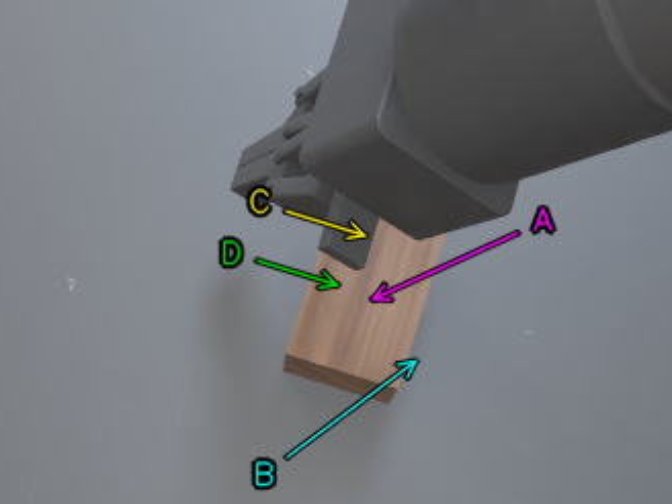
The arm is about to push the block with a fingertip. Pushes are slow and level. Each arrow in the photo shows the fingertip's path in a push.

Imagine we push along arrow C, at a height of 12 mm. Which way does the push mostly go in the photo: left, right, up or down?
right

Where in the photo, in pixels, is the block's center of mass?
[363, 301]

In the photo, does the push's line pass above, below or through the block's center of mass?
Above it

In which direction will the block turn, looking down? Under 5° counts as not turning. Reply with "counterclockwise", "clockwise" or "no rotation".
clockwise
